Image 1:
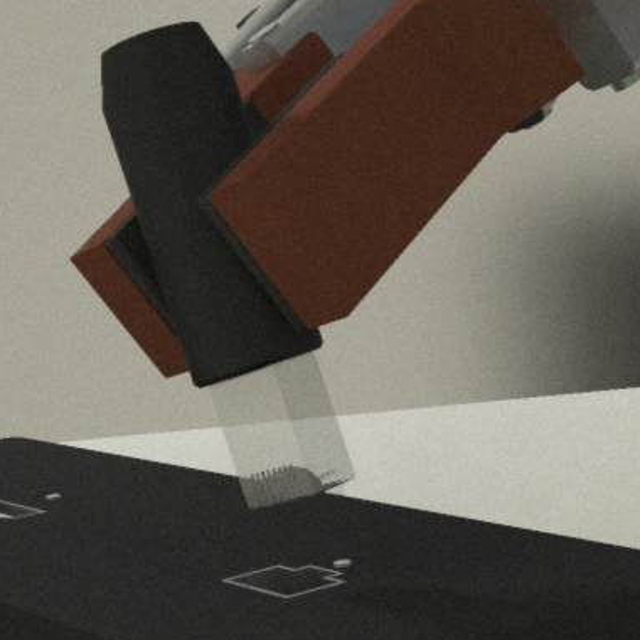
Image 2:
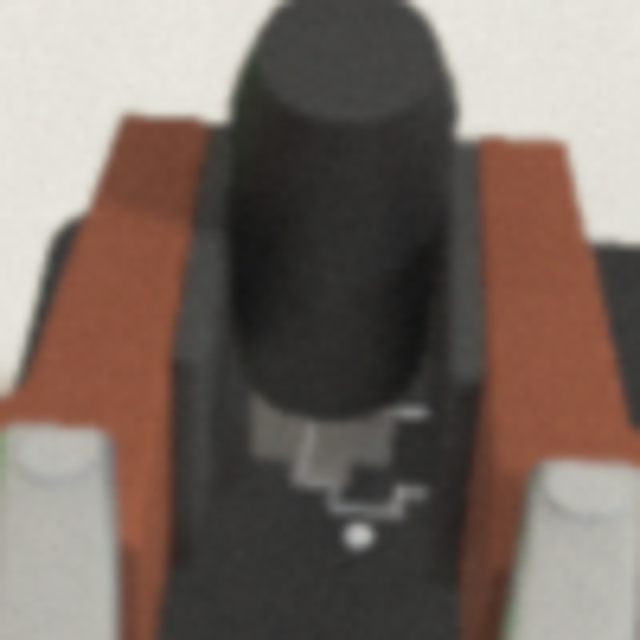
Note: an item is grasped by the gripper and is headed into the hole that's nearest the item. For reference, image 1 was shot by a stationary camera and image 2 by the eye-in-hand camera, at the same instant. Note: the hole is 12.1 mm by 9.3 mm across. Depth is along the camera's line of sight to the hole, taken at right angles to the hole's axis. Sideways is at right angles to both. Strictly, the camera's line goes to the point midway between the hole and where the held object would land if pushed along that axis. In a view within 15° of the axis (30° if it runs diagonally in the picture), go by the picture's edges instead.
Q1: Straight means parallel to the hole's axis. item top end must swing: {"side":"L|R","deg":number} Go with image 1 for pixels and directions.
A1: {"side":"R","deg":13}

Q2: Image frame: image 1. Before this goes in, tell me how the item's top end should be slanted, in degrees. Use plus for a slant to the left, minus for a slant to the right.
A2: -13°

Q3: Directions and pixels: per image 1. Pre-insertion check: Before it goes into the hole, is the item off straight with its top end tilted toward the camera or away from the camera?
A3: Its top end is tilted 7° away from the camera.

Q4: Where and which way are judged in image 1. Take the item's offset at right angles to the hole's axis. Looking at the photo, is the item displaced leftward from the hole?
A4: No

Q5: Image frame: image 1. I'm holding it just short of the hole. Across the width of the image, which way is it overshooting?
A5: To the right.
